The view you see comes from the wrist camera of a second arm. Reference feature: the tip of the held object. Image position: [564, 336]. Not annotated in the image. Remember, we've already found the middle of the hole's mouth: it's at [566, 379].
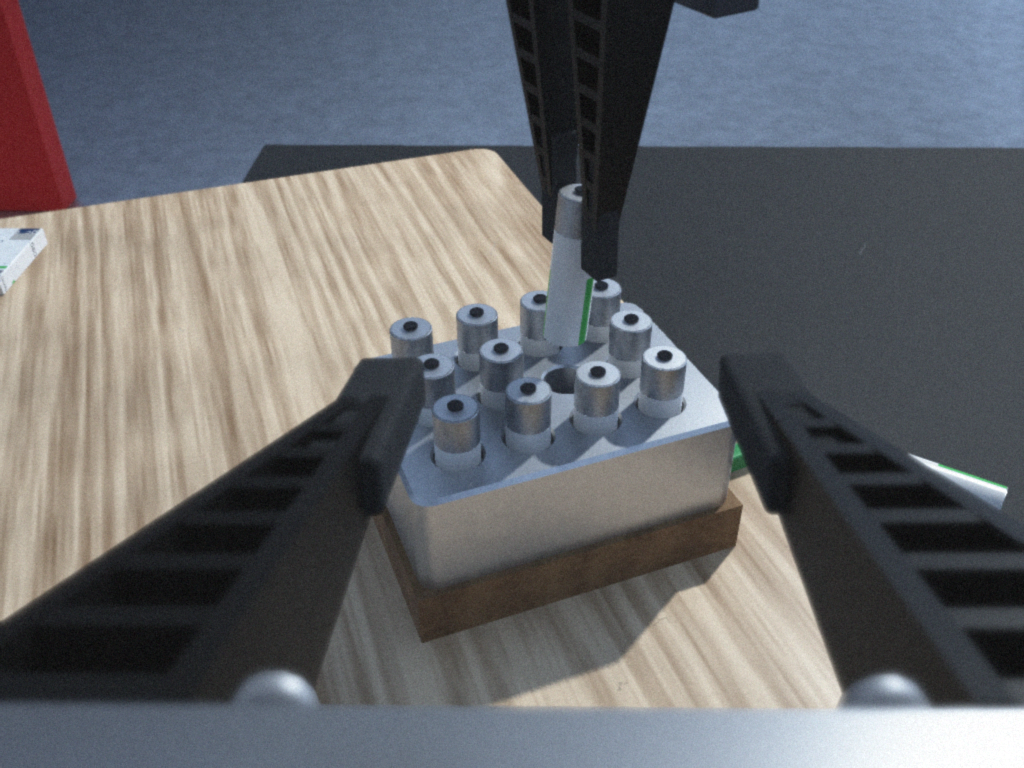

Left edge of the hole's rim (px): [543, 378]
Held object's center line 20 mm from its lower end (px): [571, 281]
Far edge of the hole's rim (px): [566, 365]
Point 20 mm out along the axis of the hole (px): [567, 329]
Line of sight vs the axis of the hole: 54°
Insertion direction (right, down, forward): [0.01, 0.80, 0.60]
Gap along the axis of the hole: 19.9 mm
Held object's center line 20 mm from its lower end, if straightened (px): [566, 282]
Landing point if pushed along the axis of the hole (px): [563, 385]
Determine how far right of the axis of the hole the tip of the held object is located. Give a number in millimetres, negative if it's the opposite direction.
-1.0
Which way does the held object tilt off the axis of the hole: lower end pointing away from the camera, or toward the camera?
Toward
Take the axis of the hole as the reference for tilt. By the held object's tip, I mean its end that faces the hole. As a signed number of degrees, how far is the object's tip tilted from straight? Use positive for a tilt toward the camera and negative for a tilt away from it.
+2°
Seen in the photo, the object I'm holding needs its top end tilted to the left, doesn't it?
Yes
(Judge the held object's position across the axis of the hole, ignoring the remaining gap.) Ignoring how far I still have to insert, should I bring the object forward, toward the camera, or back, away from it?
I should bring it back.
